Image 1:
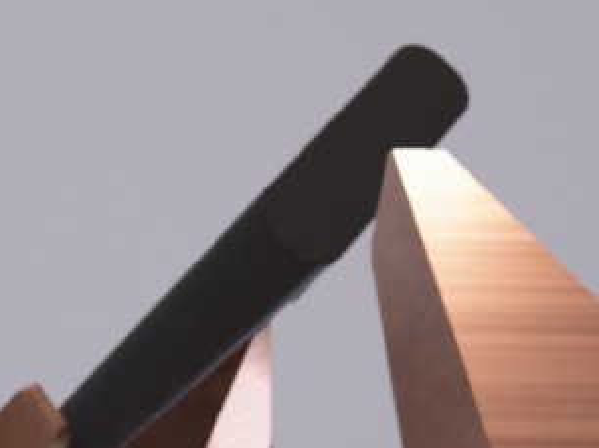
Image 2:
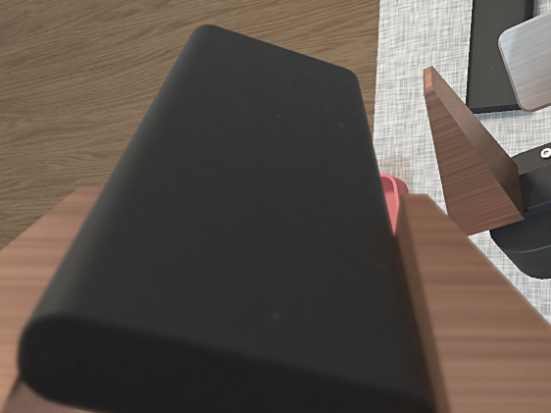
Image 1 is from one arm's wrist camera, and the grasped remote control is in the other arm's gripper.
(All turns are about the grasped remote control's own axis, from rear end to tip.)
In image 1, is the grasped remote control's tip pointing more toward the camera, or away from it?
toward
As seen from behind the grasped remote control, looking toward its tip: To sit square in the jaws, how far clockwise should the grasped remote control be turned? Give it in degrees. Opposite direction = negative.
-17
